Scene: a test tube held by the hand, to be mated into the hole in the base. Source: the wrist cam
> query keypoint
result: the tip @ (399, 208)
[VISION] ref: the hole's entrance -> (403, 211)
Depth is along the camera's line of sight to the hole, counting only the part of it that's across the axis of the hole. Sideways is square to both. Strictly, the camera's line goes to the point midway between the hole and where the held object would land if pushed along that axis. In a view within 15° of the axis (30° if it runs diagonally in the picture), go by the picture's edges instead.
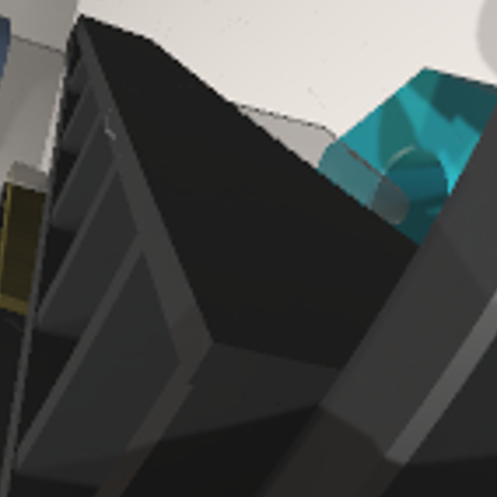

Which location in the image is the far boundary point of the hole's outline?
(368, 205)
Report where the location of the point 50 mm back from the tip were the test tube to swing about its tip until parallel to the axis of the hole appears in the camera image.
(104, 141)
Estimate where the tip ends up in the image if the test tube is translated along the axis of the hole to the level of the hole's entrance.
(400, 208)
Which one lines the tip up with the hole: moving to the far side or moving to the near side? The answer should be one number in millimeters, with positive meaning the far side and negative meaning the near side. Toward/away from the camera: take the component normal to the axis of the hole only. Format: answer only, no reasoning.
-0.9
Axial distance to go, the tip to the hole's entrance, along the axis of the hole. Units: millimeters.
0.2 mm
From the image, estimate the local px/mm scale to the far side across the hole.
3.7
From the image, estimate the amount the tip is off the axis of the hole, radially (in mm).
1.0 mm
